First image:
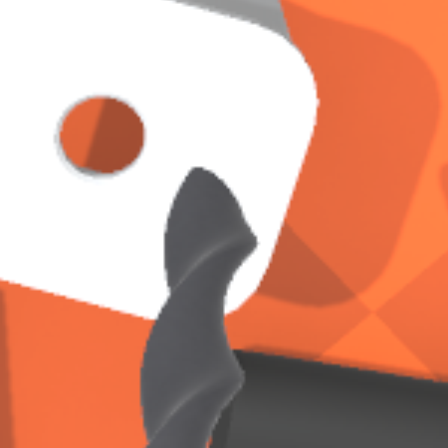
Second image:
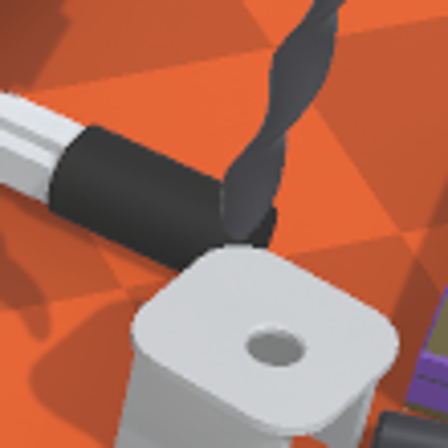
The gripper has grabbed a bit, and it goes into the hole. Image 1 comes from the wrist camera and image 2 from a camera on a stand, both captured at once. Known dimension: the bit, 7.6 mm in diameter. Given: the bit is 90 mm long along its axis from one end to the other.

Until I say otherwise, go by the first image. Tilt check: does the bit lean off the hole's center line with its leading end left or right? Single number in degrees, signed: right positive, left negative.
7
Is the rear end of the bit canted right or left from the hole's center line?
Left
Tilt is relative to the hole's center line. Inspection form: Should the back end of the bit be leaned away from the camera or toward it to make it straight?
The back end should be leaned 9° toward the camera.
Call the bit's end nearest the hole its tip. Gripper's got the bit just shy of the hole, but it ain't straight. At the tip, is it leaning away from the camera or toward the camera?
Toward
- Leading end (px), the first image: (216, 202)
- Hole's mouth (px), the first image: (102, 139)
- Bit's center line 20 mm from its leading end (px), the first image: (197, 337)
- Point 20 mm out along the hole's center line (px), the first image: (102, 217)
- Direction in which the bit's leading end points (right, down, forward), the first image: [0.12, -0.45, 0.89]
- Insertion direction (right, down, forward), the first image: [0.00, -0.29, 0.96]
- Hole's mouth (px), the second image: (275, 344)
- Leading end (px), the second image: (233, 224)
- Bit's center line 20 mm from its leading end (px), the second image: (284, 102)
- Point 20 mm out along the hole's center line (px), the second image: (302, 235)
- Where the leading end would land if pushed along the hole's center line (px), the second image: (209, 327)
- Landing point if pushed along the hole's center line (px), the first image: (205, 130)
